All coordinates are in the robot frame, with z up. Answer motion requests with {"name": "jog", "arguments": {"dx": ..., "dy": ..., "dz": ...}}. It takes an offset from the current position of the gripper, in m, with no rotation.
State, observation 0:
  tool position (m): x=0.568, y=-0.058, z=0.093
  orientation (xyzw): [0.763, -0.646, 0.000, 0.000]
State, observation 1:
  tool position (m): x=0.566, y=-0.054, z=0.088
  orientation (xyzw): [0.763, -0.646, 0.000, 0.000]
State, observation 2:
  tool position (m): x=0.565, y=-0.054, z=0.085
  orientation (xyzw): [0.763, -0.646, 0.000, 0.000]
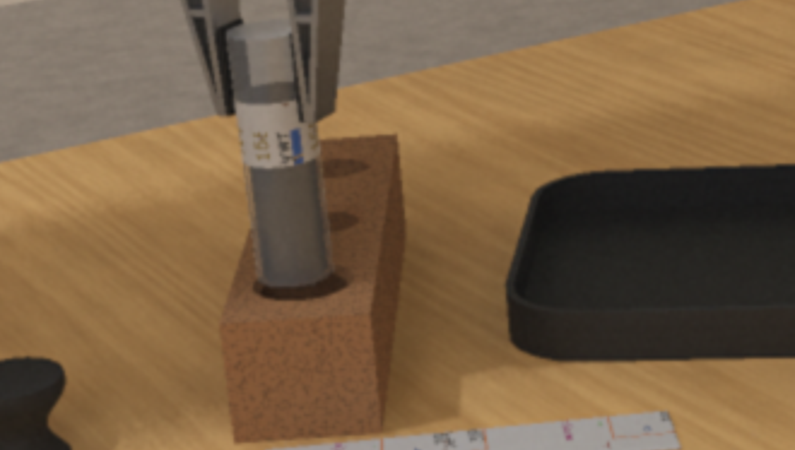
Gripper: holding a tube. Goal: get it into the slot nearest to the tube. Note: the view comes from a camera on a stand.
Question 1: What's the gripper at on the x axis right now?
0.565
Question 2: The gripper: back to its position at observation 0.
{"name": "jog", "arguments": {"dx": 0.003, "dy": -0.004, "dz": 0.008}}
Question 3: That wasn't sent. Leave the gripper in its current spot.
{"name": "jog", "arguments": {"dx": 0.000, "dy": 0.000, "dz": 0.000}}
